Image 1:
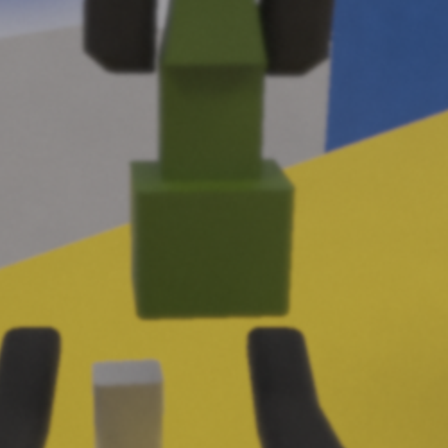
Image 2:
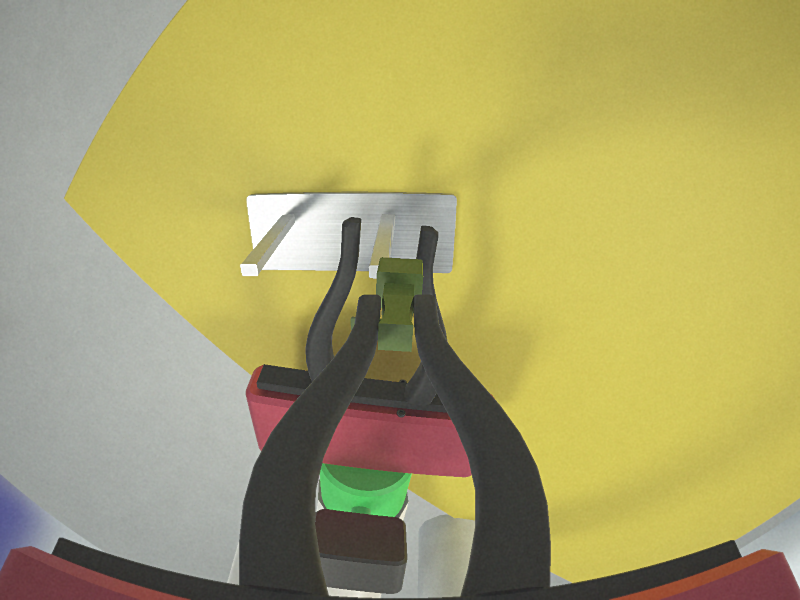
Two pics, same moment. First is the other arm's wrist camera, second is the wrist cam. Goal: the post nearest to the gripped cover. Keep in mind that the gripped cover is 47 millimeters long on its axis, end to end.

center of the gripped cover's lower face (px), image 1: x=206, y=296
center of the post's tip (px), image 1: x=127, y=372
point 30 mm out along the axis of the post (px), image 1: x=123, y=118
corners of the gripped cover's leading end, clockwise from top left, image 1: x=130, y=277, x=269, y=274, x=291, y=317, x=136, y=321
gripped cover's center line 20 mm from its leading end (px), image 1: x=209, y=126
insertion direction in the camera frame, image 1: [0.00, 0.90, 0.43]
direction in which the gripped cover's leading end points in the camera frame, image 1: [0.00, 0.93, 0.38]
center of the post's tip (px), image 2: x=378, y=272
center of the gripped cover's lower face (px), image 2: x=400, y=275
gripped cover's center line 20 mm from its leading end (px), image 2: x=398, y=297
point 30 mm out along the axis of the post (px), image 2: x=371, y=309
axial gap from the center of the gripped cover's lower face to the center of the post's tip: 8 mm
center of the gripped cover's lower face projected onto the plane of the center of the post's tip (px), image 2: x=401, y=266
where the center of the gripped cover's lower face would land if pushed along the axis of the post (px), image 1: x=205, y=357
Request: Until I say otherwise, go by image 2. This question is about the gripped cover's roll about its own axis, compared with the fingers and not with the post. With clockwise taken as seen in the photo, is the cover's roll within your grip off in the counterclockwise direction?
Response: No
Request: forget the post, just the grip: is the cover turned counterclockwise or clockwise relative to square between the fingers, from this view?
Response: clockwise
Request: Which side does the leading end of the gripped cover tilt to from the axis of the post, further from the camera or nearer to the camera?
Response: further
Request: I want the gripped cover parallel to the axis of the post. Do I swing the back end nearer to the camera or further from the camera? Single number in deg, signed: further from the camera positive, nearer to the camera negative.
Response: 3
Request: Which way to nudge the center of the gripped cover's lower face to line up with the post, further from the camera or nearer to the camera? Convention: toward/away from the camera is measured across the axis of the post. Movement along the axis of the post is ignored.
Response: further
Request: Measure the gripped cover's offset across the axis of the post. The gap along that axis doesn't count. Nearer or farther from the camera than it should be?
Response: nearer
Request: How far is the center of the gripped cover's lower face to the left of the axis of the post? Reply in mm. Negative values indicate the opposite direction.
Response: -9
